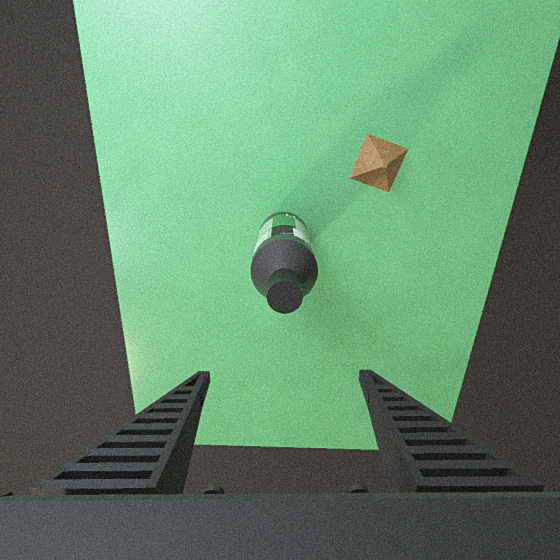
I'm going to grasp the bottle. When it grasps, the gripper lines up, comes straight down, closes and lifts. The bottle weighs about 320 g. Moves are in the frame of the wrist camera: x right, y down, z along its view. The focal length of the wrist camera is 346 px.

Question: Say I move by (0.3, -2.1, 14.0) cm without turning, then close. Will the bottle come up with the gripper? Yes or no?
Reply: No

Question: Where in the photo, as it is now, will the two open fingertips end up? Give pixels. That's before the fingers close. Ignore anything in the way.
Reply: (246, 304) and (324, 303)

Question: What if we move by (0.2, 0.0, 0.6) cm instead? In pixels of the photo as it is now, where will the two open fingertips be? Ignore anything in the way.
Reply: (217, 372) and (360, 370)

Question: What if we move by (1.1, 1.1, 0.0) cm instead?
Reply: (234, 402) and (383, 400)
